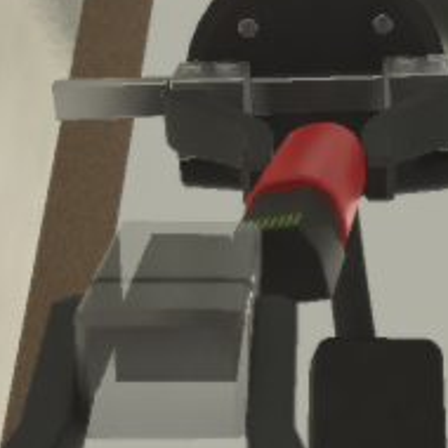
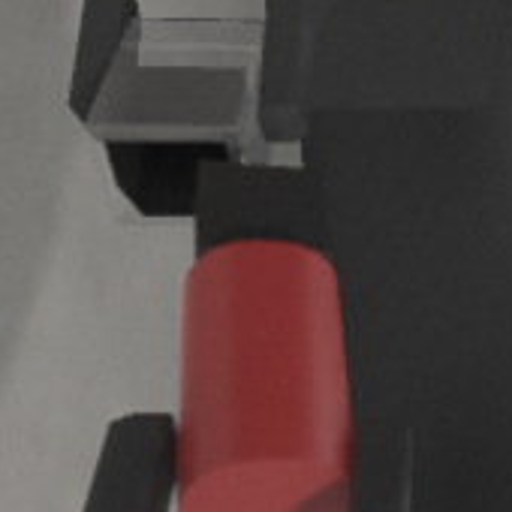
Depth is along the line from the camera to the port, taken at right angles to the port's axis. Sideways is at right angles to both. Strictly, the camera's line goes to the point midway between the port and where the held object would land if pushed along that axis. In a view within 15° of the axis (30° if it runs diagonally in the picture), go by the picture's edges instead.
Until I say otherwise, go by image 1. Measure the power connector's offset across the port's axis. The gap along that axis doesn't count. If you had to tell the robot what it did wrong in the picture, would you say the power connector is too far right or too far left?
I'd say it's too far right.

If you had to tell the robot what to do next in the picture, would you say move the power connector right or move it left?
I'd say move it left.

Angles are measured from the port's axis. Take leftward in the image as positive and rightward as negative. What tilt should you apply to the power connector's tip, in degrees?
-10°

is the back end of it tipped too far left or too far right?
right
